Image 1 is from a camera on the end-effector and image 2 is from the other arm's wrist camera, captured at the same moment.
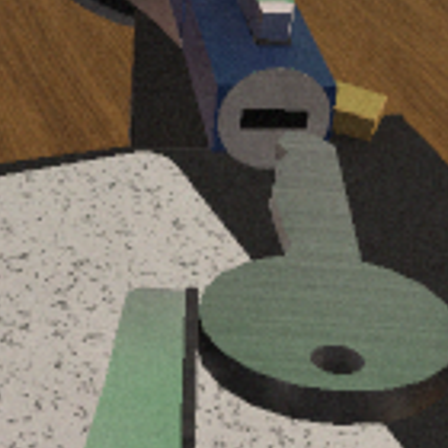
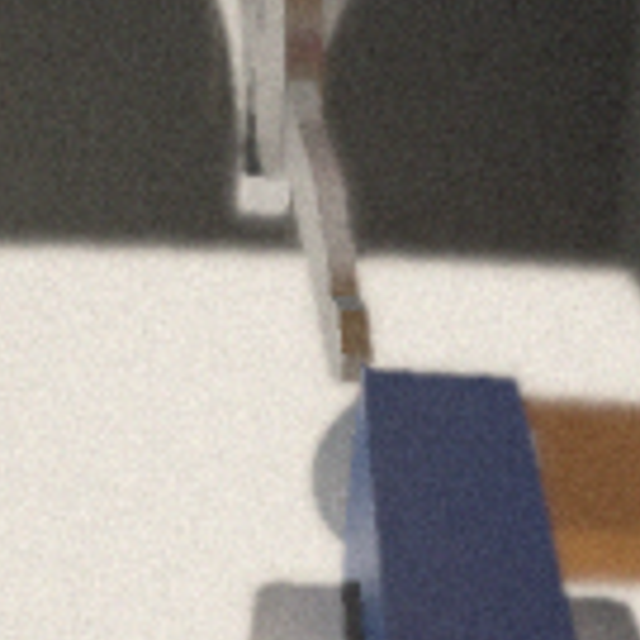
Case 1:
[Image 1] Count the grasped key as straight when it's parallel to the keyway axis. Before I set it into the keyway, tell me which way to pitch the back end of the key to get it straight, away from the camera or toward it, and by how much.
Away from the camera by 10°
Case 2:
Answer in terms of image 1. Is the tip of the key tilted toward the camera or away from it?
away
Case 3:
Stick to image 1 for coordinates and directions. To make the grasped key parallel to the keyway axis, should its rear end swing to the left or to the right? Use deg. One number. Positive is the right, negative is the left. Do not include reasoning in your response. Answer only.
+5
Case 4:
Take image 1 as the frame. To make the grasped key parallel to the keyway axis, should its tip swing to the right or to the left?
Left
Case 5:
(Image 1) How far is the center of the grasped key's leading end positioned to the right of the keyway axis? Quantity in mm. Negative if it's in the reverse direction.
+1
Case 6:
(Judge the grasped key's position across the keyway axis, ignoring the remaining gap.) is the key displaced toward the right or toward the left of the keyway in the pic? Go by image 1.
toward the right
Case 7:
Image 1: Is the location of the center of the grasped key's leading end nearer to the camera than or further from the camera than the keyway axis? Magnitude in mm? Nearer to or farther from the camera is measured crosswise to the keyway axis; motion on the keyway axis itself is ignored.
Nearer, 3 mm
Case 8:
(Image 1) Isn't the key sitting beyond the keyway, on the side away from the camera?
No
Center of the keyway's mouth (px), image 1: (274, 119)
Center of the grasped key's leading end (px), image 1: (297, 140)
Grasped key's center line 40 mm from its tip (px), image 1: (328, 335)
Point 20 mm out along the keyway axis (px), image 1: (309, 210)
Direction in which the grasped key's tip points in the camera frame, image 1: [-0.09, -0.49, 0.87]
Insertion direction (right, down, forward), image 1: [-0.22, -0.59, 0.78]
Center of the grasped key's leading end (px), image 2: (357, 370)
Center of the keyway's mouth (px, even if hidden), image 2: (426, 477)
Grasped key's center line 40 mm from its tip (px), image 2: (285, 50)
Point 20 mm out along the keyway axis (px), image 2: (403, 307)
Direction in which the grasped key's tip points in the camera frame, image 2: [0.16, 0.73, -0.66]
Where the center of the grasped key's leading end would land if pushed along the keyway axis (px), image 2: (365, 473)
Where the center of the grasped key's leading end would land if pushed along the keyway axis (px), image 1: (277, 92)
